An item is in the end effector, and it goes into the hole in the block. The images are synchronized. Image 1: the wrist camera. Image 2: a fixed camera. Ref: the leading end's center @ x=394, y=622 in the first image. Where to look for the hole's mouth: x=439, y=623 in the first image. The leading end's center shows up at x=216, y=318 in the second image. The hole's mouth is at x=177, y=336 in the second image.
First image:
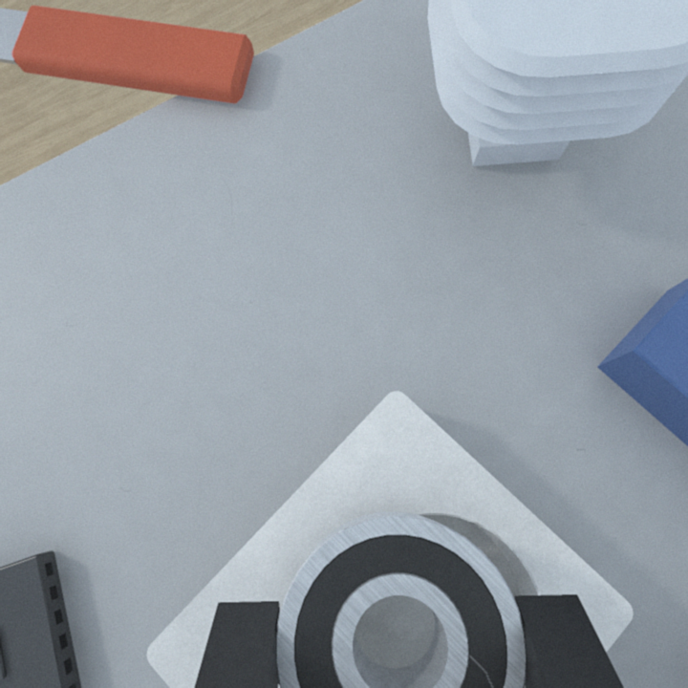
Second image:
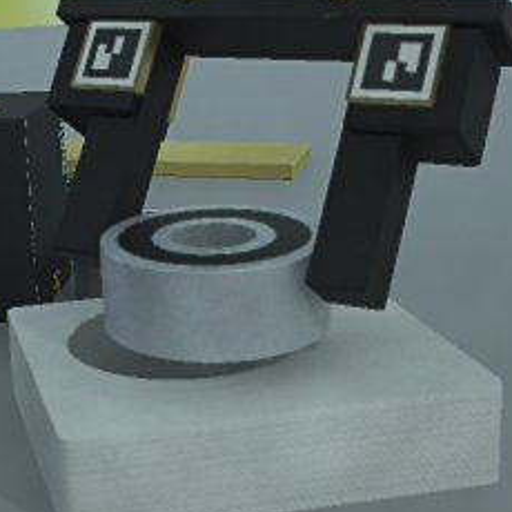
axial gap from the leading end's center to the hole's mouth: 6.2 mm
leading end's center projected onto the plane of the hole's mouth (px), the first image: x=392, y=615

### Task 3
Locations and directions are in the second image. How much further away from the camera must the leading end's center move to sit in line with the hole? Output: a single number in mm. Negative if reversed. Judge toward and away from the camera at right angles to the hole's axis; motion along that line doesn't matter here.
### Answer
6.7

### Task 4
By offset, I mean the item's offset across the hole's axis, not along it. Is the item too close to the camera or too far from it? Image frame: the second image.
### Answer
Too close
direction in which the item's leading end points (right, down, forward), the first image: [0.03, 0.25, 0.97]

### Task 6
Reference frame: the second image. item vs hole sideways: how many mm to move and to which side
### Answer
8.2 mm, left
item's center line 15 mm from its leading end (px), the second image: x=213, y=249
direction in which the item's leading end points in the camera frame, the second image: [0.07, 0.96, 0.28]
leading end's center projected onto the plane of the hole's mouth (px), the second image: x=217, y=347
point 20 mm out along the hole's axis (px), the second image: x=174, y=246

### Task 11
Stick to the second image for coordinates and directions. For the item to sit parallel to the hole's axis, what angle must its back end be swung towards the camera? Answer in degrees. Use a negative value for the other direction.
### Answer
-1
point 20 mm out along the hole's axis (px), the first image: x=454, y=651
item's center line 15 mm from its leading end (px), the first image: x=398, y=642
